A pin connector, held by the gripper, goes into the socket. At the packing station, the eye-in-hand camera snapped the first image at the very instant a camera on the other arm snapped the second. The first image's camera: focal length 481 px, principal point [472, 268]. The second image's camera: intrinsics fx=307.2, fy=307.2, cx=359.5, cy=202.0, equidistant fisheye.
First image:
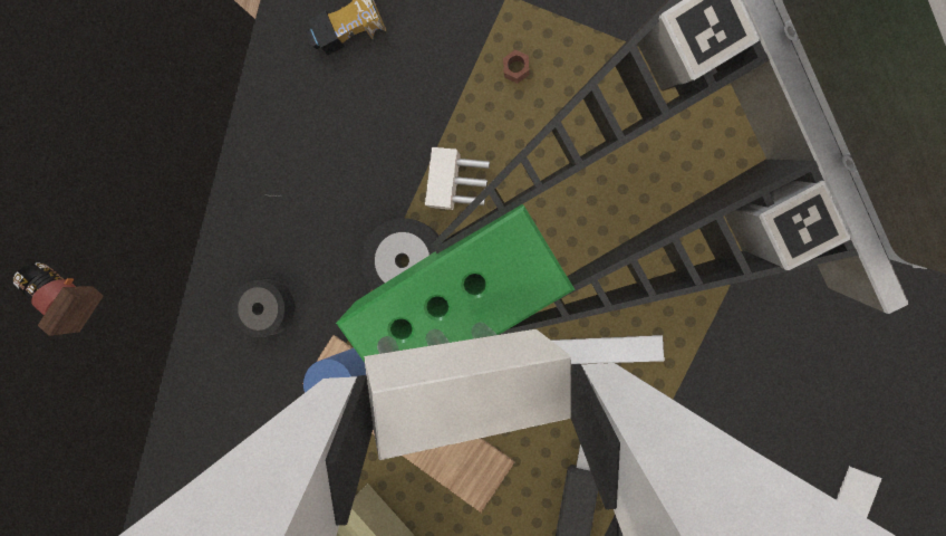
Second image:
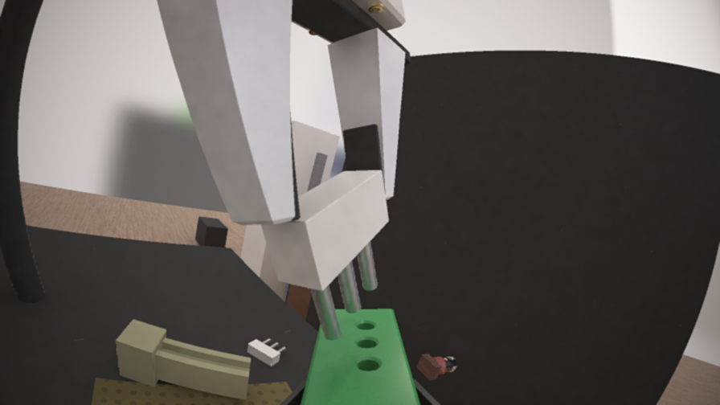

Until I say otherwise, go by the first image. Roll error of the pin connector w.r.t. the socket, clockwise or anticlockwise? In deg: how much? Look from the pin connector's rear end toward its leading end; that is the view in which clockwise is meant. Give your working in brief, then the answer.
Across its leading end, its midline runs from [378, 346] to [487, 329]
Matched to the socket, that would run from [388, 371] to [479, 305]
So it's rolled about 29° clockwise
So: clockwise, 29°
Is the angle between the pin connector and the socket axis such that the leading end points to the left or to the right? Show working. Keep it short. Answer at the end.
Leading end at [434, 337]
30 mm back along its center line: [468, 389]
If it were straight, that would be at [420, 392]
The difference has a component of 45.1 px to the right
At about 5.18 px/mm, that's 45.1 / 5.18 = 8.7 mm
Its rear end leans asin(8.7 / 30) = 17° that way, so its leading end points to the left
So: left
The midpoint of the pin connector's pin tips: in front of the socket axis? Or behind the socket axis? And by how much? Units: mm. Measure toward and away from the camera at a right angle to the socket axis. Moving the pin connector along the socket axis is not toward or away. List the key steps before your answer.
The first image: leading end at [434, 337], socket at [437, 307]
The second image: leading end at [353, 308], socket at [366, 342]
Let g be the gap along the axis, d the offset away from the first image's camera, and s the offset to the right in the first image
s ≈ 1.3 mm
In the first image it looks 7.5 mm out along the axis: 0.3 g + 0.95 d - 0.02 s = 7.5
In the second image it looks 10.2 mm out along the axis: 0.87 g + 0.36 d - 0.35 s = 10.2
Solving: g = 10.3 mm, d = 4.7 mm
So: behind, 4.7 mm
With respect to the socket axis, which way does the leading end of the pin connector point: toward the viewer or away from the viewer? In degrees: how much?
away, 5°
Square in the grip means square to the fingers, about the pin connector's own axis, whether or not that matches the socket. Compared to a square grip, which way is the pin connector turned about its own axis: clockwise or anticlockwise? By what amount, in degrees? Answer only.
0°
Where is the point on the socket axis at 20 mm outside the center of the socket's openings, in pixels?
[430, 332]
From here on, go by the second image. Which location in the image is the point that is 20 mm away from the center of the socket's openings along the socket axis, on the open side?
[367, 281]
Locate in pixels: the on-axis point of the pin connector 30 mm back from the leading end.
[333, 217]
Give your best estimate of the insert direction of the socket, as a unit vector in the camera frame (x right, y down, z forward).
[0.00, 1.00, 0.07]
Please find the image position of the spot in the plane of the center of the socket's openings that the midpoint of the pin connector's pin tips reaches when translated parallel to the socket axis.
[353, 338]
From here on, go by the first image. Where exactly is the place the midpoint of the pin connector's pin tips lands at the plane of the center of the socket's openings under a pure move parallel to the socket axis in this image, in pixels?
[438, 324]
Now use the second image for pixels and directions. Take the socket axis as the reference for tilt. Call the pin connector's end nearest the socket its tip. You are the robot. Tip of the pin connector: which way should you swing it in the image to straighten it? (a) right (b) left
b
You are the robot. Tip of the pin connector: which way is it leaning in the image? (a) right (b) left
a
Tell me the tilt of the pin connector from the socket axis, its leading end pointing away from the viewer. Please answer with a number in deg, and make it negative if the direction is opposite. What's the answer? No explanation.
+15
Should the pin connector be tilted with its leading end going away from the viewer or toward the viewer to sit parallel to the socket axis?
toward
